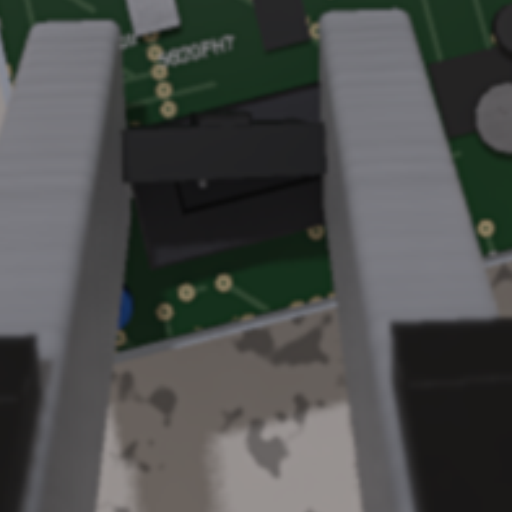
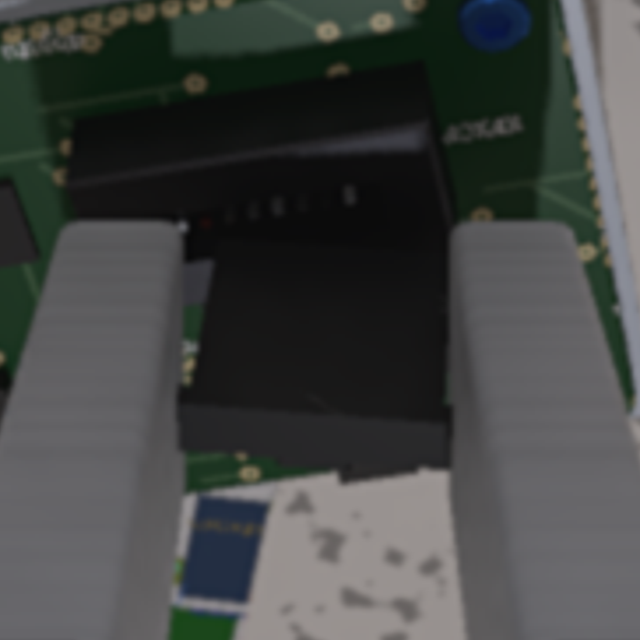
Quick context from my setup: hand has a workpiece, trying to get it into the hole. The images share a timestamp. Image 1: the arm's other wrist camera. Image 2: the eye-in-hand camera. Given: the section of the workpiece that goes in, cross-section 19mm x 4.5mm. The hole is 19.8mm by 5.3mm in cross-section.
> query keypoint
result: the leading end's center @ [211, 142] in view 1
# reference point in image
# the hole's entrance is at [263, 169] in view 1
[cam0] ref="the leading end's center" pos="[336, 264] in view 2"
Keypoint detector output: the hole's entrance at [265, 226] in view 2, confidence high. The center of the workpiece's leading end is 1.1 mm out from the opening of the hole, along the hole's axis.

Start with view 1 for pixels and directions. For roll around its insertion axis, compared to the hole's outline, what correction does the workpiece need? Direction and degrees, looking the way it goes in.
Counterclockwise 12°
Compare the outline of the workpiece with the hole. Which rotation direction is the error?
Clockwise
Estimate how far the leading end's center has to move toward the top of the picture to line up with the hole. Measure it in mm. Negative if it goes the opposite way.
-2.9
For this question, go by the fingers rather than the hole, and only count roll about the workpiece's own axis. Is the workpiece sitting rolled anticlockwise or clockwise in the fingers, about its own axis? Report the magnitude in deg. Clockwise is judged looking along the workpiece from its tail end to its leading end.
0 deg
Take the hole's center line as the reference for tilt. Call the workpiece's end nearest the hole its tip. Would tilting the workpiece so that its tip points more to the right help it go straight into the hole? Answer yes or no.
yes
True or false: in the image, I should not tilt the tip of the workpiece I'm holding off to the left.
True
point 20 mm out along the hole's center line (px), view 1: [265, 186]
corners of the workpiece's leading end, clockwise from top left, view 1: [124, 125], [295, 118], [297, 159], [125, 167]
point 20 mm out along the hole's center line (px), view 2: [260, 410]
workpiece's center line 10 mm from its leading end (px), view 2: [324, 354]
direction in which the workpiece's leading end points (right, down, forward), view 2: [0.10, -0.54, 0.83]
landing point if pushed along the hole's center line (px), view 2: [335, 255]
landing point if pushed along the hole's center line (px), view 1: [211, 142]
